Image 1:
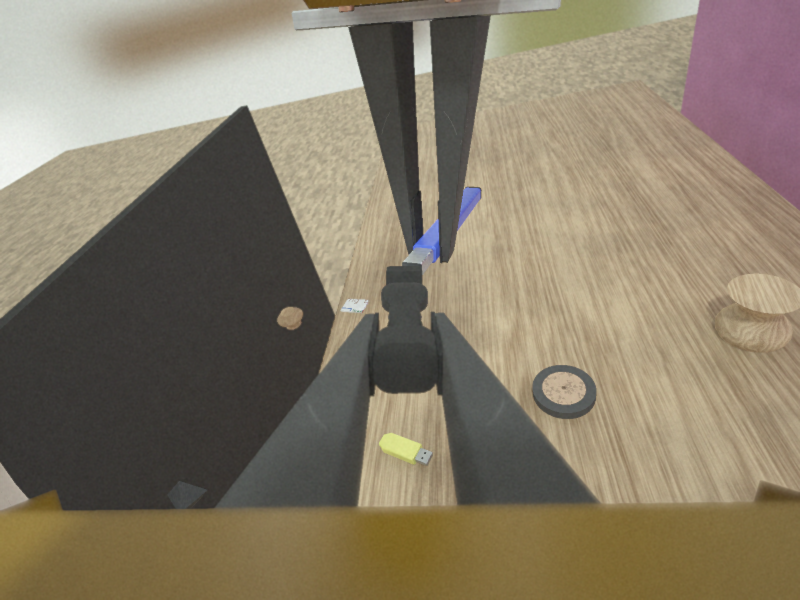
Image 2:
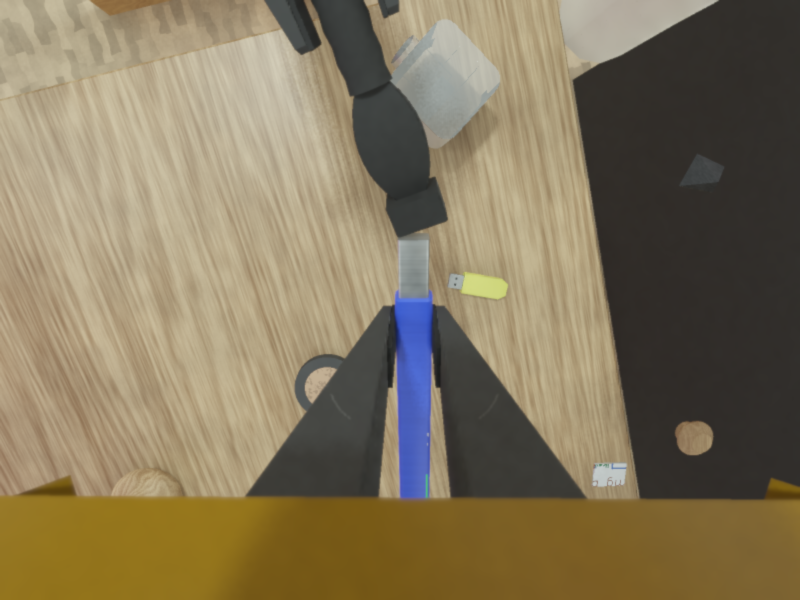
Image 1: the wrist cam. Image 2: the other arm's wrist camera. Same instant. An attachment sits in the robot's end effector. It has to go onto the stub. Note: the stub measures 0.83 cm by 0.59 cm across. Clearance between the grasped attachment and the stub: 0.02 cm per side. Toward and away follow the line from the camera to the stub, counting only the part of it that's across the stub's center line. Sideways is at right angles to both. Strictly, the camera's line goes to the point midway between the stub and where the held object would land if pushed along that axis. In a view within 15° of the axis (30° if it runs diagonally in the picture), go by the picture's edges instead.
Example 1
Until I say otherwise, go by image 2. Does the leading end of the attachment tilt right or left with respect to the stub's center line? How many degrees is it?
Right, 19°
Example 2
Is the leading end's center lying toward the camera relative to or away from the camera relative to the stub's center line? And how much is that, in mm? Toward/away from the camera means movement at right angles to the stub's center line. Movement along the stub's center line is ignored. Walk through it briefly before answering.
Image 2: leading end at (421,220), stub at (413,236)
Image 1: leading end at (404,279), stub at (412,269)
Let g be the gap along the axis, d the offset away from image 2's camera, and s the offset to the right in image 2
s ≈ 2.2 mm
In image 2 it looks 4.2 mm out along the axis: 0.95 g + 0.31 d = 4.2
In image 1 it looks 0.2 mm across the axis (right is positive): 0.59 d - 0.81 s = 0.2
Solving: g = 3.3 mm, d = 3.4 mm
So: Away, 3.4 mm
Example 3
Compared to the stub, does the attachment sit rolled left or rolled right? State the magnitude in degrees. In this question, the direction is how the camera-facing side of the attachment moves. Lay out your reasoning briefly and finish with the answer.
Across its leading end, its midline runs from (397,229) to (446,212)
Matched to the stub, that would run from (397,229) to (446,212)
So it's rolled about 0°
So: 0°
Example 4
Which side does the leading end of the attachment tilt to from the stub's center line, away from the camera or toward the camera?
Away
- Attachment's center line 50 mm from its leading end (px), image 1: (405,327)
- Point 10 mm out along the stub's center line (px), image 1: (403,279)
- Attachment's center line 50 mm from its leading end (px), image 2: (342,11)
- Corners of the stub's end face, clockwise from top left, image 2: (397,233), (428,233), (429,240), (397,240)
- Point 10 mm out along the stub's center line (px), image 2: (413,198)
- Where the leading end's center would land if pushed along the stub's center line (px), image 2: (421,232)
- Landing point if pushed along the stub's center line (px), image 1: (407,276)
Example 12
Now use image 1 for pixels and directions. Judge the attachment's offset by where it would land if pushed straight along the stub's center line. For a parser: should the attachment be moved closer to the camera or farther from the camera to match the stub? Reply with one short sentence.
It should be moved closer to the camera.
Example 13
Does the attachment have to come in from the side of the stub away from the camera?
Yes
